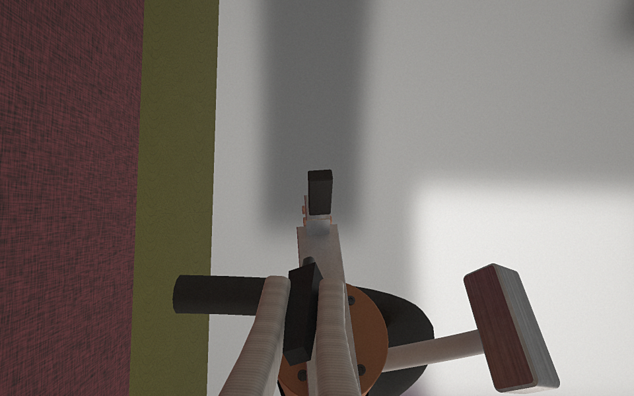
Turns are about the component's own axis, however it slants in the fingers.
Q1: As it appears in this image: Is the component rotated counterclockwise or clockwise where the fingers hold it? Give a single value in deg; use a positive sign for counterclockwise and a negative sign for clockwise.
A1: 24
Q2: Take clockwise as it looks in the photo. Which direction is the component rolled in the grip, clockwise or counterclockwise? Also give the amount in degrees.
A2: Counterclockwise, 24°
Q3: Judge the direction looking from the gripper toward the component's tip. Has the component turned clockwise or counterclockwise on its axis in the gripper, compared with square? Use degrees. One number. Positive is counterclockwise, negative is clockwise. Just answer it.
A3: 24
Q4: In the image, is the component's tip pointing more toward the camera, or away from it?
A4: Away
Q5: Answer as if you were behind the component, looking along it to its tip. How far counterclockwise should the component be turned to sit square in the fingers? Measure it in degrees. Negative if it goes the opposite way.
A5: -24
